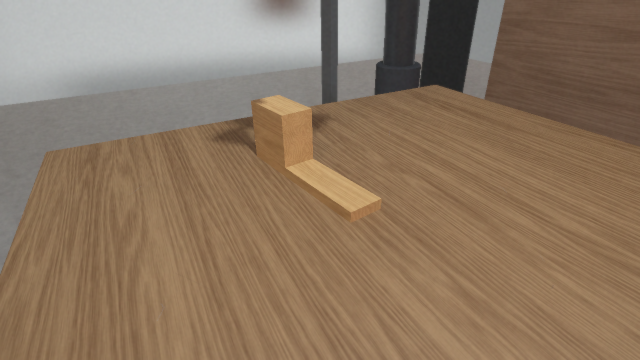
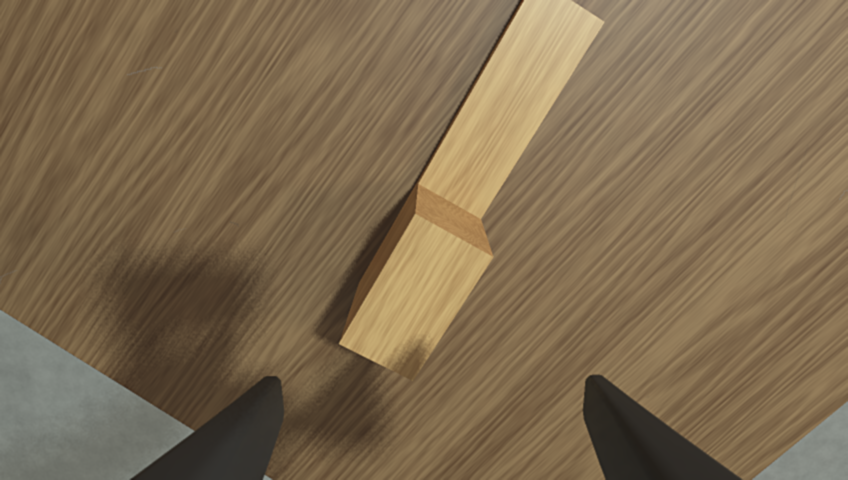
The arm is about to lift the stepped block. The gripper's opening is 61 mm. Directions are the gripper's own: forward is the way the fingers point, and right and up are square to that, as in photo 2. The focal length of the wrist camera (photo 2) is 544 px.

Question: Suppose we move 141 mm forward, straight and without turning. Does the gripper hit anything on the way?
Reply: No

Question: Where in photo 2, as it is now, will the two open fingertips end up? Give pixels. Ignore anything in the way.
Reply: (363, 215) and (499, 214)

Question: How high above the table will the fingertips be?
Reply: 17 mm

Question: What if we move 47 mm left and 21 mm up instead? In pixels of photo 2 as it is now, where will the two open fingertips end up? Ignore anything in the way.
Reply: (31, 302) and (346, 300)

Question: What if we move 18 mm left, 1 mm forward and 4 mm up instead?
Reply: (195, 377) and (495, 376)

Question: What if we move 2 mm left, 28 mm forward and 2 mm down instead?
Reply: (303, 337) and (544, 336)

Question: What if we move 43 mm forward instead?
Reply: (322, 307) and (542, 306)

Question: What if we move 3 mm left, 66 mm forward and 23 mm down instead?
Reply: (331, 342) and (515, 341)

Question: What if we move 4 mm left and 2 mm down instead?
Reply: (266, 403) and (565, 402)

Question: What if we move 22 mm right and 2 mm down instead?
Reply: (390, 404) and (691, 403)
